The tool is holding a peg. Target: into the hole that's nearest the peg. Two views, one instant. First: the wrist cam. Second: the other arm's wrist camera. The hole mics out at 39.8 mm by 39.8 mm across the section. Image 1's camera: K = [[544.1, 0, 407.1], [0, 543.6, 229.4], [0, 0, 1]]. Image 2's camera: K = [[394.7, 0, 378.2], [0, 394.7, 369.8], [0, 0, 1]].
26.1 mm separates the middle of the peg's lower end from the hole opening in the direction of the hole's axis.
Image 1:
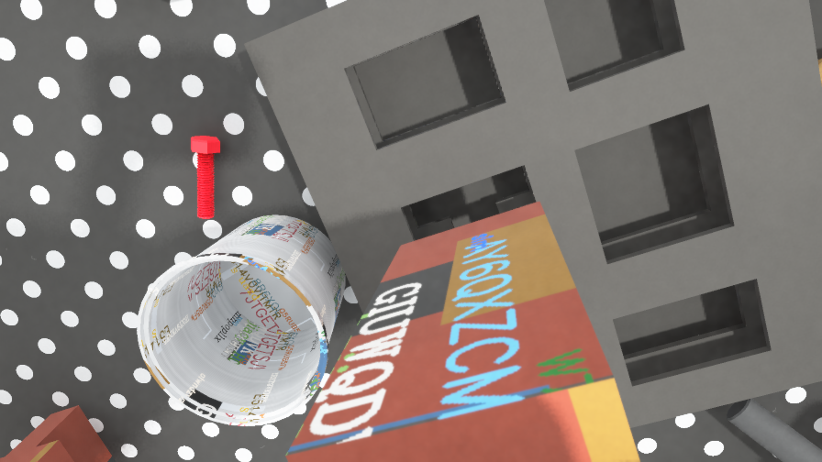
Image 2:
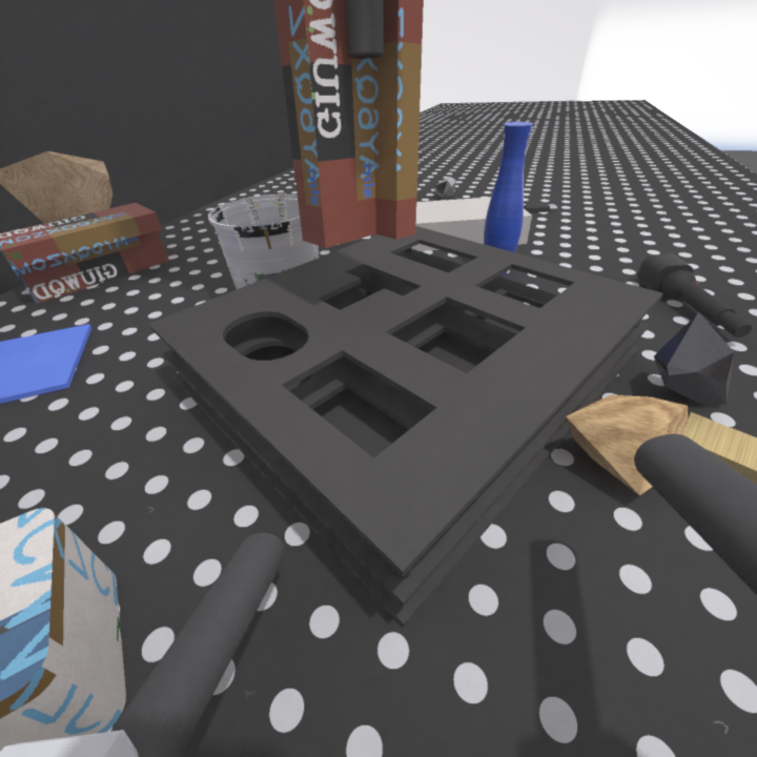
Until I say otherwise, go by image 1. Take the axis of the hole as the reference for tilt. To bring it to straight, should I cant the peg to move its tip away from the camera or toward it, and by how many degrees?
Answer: Tip toward the camera, 4°
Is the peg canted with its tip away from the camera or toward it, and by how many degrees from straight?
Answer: Tip away from the camera, 4°
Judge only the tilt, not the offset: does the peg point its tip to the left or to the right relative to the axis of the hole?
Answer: right
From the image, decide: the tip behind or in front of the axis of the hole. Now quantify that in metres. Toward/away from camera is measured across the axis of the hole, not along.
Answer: behind, 0.0035 m
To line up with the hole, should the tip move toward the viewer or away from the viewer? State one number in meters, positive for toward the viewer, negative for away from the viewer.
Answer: +0.0035
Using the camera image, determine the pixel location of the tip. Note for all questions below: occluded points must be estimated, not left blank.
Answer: (491, 289)
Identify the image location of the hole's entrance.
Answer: (481, 244)
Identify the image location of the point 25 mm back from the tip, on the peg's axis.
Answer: (491, 328)
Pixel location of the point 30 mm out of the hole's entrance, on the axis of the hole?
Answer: (487, 283)
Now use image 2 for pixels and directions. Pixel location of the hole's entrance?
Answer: (361, 288)
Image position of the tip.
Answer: (350, 234)
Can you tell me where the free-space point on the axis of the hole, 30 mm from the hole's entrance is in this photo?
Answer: (356, 223)
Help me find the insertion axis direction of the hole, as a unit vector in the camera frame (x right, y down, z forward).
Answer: [0.05, 0.78, 0.62]
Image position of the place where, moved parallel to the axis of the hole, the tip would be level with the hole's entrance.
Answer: (355, 291)
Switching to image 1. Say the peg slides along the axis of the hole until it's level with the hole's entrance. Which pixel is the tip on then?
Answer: (485, 254)
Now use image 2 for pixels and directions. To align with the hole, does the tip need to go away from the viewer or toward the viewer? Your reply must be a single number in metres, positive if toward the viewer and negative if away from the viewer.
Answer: -0.0023
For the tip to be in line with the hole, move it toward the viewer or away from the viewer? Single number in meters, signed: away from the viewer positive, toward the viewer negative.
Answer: +0.0023
